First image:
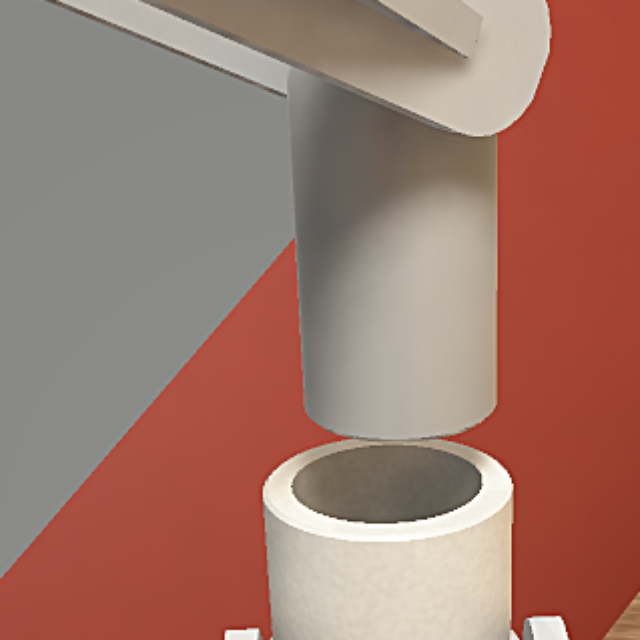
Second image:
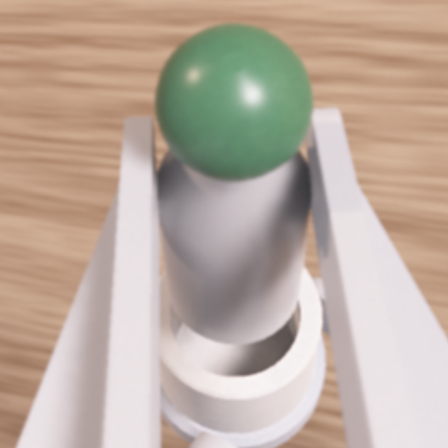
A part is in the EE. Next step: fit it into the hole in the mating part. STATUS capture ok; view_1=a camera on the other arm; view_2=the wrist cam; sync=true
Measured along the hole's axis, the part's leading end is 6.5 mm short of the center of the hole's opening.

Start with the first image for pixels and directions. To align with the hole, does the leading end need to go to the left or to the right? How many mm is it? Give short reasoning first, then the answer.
Leading end at (400, 407), hole at (386, 482)
Gap along the axis ≈ 6.5 mm
Pushed straight in, it lands at (402, 475)
Its miss has a component of 15.3 px to the right
Scale that way ≈ 11.3 px/mm
Offset = 15.3 / 11.3 = 1.4 mm
=> 1.4 mm left
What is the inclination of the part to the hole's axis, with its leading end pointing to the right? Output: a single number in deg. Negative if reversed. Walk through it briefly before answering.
Leading end at (400, 407)
20 mm back along its center line: (394, 177)
If it were straight, that would be at (394, 177)
The difference has a component of 0.0 px to the right
At about 12.34 px/mm, that's 0.0 / 12.34 = 0.0 mm
Its tail end leans asin(0.0 / 20) = 0° that way
=> 0
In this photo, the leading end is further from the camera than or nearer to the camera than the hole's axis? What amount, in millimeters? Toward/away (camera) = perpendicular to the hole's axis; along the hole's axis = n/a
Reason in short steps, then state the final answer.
The first image: leading end at (400, 407), hole at (386, 482)
The second image: leading end at (233, 281), hole at (235, 313)
Let g be the gap along the axis, d the offset away from the first image's camera, and s the offset to the right in the first image
s ≈ 1.4 mm
In the first image it looks 6.4 mm out along the axis: 0.91 g + 0.41 d = 6.4
In the second image it looks -0.2 mm across the axis (right is positive): -0.8 d + 0.6 s = -0.2
Solving: g = 6.4 mm, d = 1.3 mm
=> 1.3 mm further
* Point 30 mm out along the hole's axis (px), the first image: (376, 137)
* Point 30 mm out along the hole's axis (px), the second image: (235, 219)
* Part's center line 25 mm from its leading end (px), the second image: (233, 198)
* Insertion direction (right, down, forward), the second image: [0.04, 0.50, 0.87]
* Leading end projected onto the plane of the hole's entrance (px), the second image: (233, 299)
